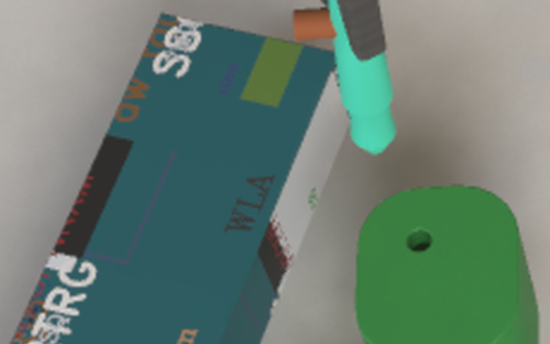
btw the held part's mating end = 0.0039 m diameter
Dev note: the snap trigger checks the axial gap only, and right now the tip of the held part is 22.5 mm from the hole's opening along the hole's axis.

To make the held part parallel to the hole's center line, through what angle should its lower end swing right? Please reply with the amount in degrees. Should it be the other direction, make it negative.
4.1

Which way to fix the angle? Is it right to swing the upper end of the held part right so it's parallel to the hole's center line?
No

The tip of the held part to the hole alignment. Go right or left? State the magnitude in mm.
2 mm right

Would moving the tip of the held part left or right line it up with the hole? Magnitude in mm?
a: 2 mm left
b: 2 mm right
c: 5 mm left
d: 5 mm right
b

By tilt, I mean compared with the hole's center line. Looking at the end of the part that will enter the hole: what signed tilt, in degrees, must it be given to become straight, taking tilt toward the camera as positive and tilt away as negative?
3.0°

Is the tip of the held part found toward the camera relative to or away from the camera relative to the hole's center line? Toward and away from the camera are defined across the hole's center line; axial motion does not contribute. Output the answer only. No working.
Away

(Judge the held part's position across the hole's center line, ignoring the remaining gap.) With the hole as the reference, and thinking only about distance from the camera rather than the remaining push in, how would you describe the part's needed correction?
Closer to the camera
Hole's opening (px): (419, 240)
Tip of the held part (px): (375, 144)
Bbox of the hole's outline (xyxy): [406, 229, 431, 251]
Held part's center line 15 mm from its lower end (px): (368, 101)
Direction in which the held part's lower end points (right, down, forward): [-0.05, 0.48, 0.87]
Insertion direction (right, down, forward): [0.03, 0.50, 0.86]
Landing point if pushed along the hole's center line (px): (396, 206)
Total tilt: 5.1°
